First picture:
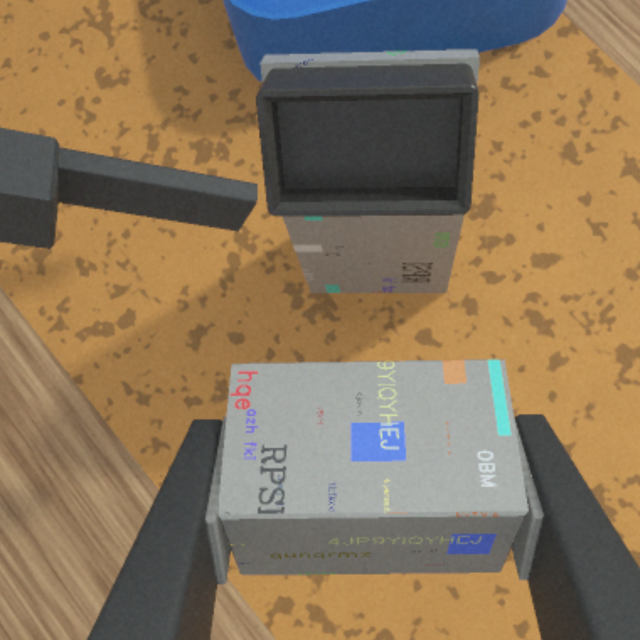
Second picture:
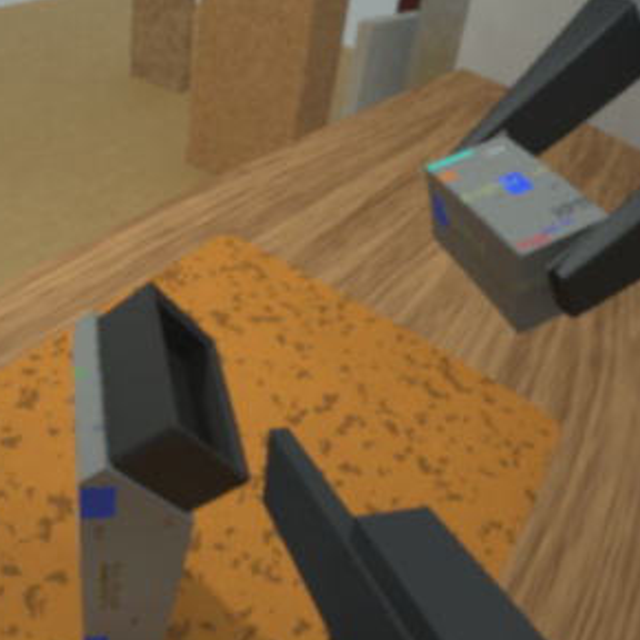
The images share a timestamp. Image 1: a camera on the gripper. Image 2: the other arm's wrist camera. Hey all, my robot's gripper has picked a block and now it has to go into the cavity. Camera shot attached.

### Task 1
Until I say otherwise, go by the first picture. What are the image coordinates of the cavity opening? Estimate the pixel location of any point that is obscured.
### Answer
(367, 155)

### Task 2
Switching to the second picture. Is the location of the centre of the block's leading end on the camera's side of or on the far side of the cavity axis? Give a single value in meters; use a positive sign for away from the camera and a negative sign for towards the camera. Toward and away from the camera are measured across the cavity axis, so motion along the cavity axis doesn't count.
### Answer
+0.0151

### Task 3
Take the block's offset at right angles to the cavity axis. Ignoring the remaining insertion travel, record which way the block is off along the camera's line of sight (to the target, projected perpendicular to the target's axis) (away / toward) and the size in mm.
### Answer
Away, 15.1 mm

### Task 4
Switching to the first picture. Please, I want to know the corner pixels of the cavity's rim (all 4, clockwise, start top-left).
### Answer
(270, 104), (464, 100), (457, 203), (279, 204)

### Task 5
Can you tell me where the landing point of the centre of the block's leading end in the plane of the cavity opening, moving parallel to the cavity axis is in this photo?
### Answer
(377, 217)

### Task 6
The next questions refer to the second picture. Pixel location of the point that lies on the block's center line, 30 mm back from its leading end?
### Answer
(550, 211)

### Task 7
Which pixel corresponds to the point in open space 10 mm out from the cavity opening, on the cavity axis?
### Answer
(227, 358)

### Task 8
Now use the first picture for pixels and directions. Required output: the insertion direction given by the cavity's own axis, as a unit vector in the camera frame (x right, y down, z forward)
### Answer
[0.07, -0.61, 0.79]

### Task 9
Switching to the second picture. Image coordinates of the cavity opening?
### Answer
(199, 376)

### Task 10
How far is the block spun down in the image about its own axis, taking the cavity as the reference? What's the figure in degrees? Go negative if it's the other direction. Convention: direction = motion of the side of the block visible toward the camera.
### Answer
-2

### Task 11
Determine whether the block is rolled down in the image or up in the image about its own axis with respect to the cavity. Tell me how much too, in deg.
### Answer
up, 2°

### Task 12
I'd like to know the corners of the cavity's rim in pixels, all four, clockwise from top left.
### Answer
(157, 292), (211, 341), (243, 468), (182, 421)

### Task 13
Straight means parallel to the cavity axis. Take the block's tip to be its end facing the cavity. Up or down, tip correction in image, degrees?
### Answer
Down 11°

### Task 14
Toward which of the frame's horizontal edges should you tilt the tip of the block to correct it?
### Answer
Toward the bottom edge

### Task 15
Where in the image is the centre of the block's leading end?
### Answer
(470, 245)

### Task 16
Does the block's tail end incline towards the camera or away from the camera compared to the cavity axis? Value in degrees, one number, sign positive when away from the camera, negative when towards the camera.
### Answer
+16

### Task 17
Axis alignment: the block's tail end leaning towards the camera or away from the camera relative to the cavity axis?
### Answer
away

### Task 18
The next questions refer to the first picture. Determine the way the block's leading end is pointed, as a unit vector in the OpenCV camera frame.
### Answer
[0.00, -0.83, 0.56]

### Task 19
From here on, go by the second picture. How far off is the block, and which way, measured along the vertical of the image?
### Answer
10.9 mm toward the bottom

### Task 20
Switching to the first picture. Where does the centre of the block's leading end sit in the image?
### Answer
(366, 400)

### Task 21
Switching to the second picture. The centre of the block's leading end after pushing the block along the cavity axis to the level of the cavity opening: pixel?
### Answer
(231, 398)

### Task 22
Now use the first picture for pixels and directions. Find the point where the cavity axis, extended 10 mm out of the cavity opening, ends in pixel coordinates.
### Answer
(365, 169)

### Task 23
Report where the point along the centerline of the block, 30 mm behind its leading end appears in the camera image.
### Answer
(371, 541)

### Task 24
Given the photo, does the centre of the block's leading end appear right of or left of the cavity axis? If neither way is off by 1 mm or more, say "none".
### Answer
right
